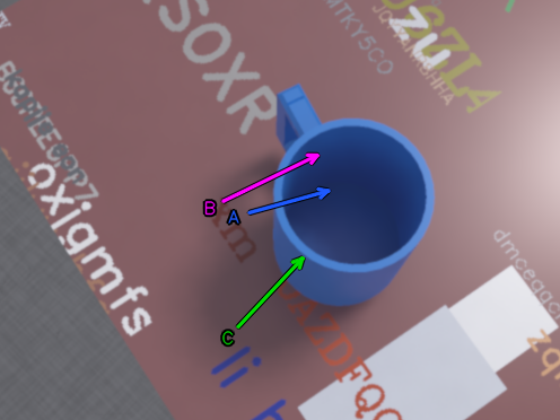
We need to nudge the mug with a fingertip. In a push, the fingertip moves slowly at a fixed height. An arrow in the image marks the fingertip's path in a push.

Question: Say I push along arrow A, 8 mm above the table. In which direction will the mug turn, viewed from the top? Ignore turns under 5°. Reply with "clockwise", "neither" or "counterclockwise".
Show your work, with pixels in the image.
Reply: The push goes from [249, 212] to [328, 190].
In the image, it goes mostly right.
The center of mass is at [338, 211]. Projected to the push's height, it's at [334, 227].
The push's line passes above the center of mass.
Pushing right, above the center of mass, turns it clockwise.
Answer: clockwise
